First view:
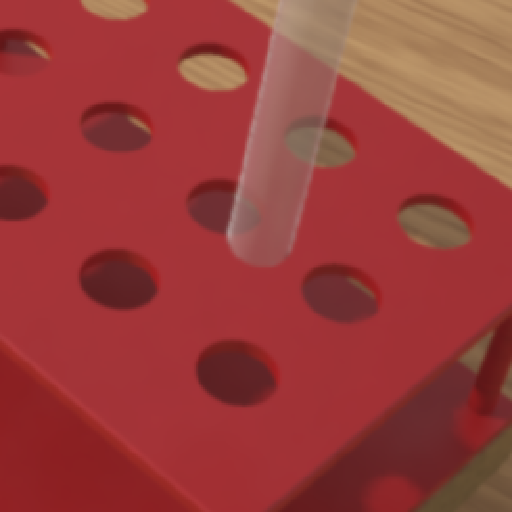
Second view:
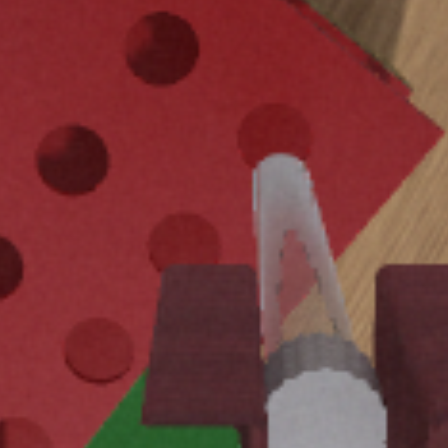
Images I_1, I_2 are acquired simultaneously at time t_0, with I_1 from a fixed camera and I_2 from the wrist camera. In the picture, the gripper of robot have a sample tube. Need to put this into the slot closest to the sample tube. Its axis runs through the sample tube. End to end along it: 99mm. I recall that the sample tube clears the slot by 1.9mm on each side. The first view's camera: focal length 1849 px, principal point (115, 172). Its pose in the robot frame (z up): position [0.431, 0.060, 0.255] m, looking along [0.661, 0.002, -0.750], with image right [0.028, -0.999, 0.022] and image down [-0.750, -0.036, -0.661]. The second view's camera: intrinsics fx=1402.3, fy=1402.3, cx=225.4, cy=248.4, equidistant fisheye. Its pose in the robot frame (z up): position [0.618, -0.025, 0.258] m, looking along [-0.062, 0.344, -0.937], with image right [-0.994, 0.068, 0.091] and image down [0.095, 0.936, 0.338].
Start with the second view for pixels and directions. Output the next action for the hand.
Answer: It's lined up and straight, so slide it straight in.
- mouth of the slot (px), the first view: (237, 372)
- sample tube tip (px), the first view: (258, 244)
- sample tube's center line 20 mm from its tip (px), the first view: (284, 140)
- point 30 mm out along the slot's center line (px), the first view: (270, 233)
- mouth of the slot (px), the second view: (274, 139)
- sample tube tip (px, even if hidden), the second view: (281, 181)
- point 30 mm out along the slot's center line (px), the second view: (281, 177)
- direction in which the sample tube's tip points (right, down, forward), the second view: [0.00, -0.26, 0.97]
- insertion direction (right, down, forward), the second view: [0.00, -0.27, 0.96]
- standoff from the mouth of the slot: 27.6 mm
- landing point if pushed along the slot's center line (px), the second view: (274, 146)
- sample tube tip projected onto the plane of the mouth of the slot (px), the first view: (229, 371)
